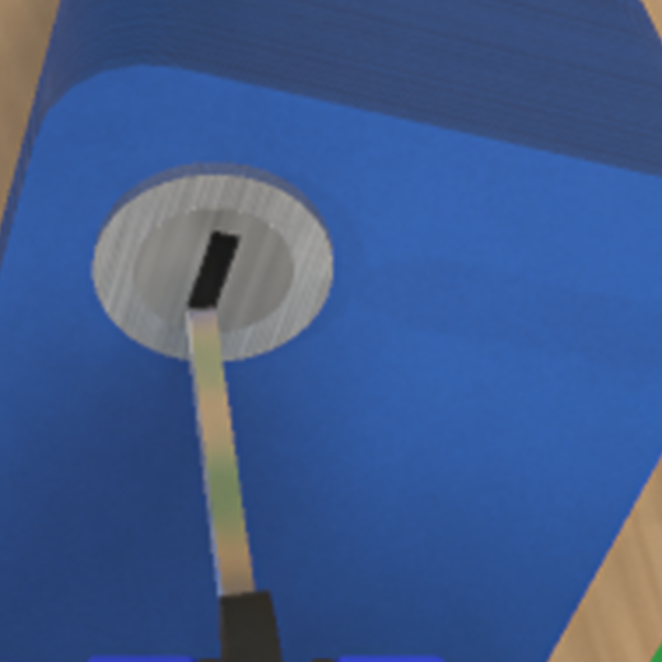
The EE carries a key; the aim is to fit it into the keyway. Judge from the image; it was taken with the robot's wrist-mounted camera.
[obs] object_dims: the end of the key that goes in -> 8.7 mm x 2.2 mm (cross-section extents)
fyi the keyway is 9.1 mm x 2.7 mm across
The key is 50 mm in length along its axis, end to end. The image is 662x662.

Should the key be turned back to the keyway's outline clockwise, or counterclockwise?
clockwise
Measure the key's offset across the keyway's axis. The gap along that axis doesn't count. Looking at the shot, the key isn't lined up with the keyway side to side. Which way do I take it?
Right
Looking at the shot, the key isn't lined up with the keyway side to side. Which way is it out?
Left
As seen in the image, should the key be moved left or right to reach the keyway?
Right
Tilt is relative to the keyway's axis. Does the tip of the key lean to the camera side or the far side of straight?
It leans to the camera side, by 2°.
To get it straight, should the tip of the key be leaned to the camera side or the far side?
Lean it 2° to the far side.
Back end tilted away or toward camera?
away
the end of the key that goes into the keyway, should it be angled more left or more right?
right
